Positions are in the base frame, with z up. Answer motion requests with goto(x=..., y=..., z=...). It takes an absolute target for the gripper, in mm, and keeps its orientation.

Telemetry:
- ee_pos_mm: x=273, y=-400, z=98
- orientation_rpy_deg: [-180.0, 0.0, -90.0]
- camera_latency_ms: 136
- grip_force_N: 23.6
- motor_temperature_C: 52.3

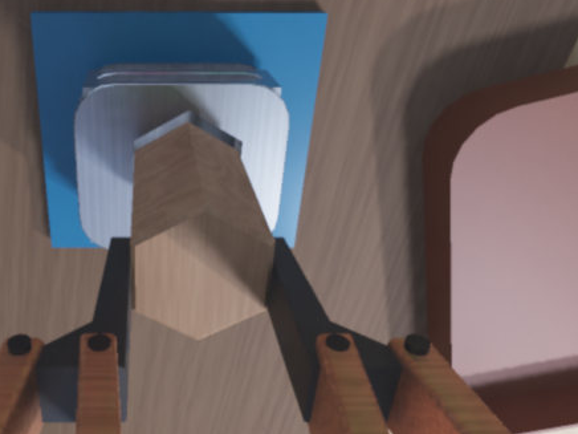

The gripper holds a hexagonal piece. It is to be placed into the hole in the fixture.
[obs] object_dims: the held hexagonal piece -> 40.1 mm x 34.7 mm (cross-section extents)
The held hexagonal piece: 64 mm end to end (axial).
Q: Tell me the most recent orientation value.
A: [-180.0, 0.0, -90.0]
